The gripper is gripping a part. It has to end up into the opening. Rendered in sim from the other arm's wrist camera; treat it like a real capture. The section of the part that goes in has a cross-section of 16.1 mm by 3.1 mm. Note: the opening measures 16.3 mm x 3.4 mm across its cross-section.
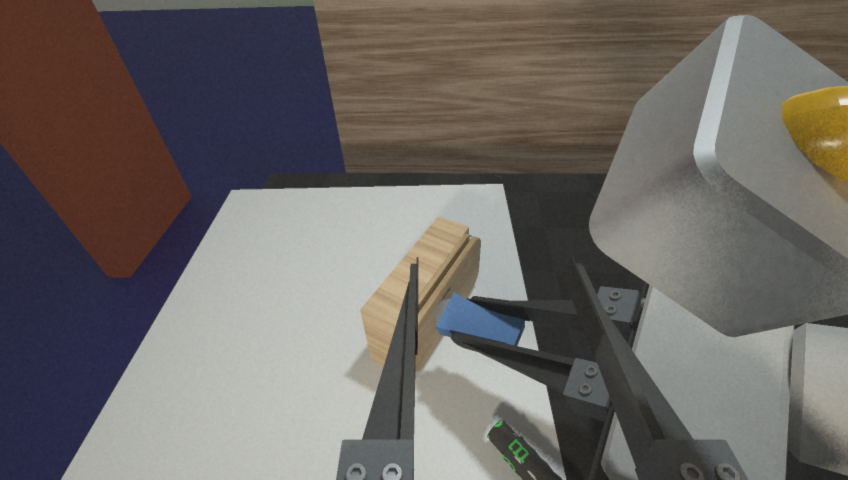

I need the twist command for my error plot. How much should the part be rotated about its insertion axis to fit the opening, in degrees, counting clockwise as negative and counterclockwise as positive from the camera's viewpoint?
-17°
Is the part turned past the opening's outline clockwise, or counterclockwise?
counterclockwise
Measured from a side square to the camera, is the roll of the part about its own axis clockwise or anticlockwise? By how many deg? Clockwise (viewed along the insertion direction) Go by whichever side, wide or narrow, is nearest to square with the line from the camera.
Clockwise, 18°
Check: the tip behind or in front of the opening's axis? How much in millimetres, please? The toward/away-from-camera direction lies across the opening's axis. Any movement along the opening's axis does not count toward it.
In front, 20.5 mm
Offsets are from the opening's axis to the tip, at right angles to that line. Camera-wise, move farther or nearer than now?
Farther
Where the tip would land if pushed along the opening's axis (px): (429, 305)
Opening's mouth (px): (444, 296)
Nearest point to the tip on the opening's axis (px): (451, 299)
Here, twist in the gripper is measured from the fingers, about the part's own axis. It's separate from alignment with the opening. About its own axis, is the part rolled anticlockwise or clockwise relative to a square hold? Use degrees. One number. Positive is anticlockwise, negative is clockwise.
6
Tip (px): (436, 309)
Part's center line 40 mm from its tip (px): (502, 336)
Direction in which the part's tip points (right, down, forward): [-0.87, -0.29, 0.40]
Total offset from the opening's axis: 22.2 mm
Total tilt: 2°
